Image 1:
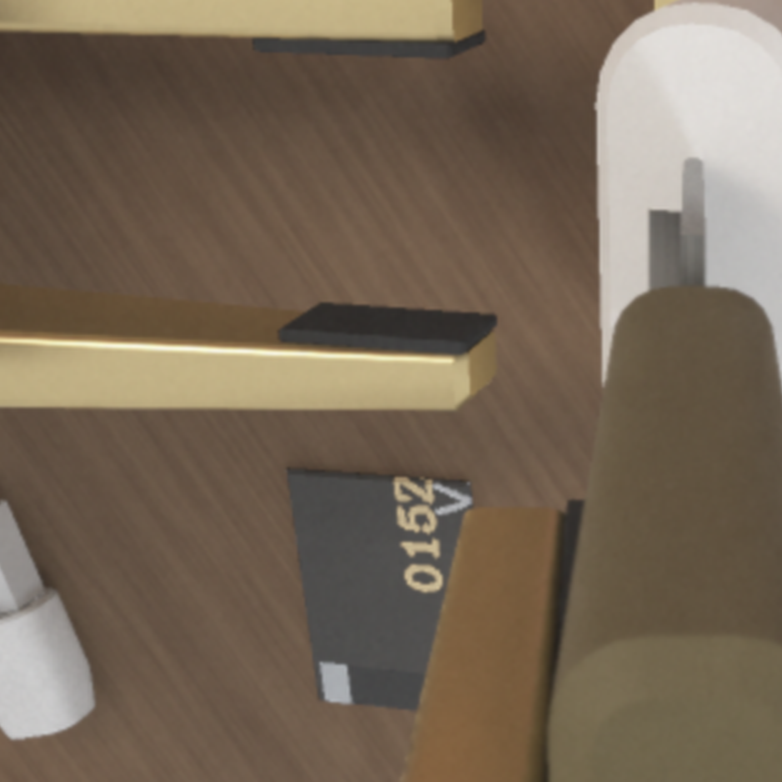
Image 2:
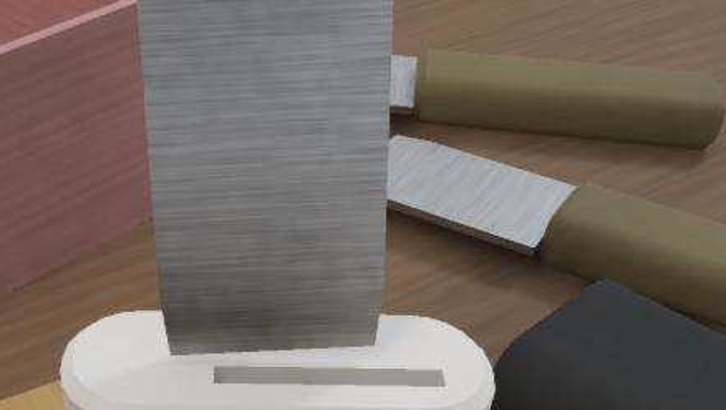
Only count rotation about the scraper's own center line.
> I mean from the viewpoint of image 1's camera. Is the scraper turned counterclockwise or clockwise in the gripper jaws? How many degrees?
0.0 degrees
